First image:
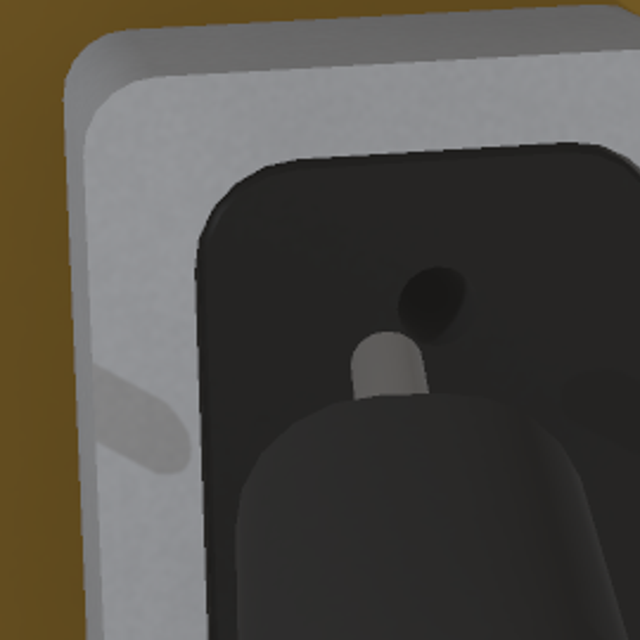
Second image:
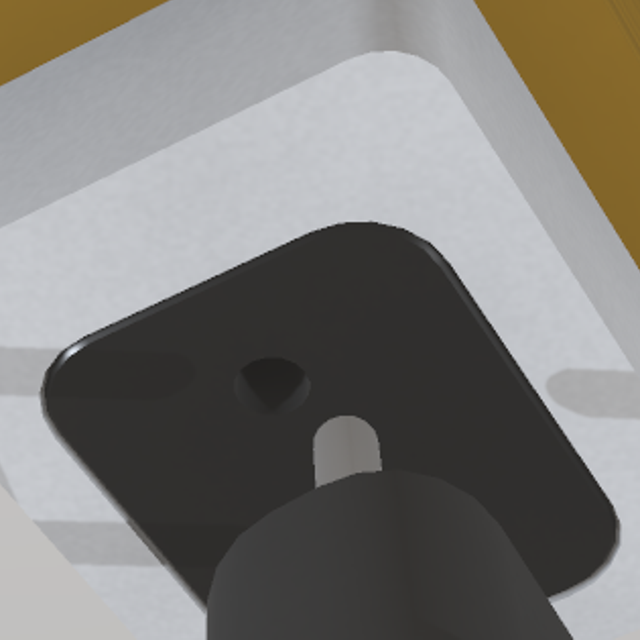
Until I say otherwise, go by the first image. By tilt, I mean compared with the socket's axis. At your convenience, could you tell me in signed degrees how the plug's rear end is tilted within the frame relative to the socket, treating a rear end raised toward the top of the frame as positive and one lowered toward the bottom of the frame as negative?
-11°
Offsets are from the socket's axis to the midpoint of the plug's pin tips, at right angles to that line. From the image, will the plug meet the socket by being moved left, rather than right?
No
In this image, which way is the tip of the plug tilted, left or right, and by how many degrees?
Right, 7 degrees
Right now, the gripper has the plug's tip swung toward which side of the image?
Right
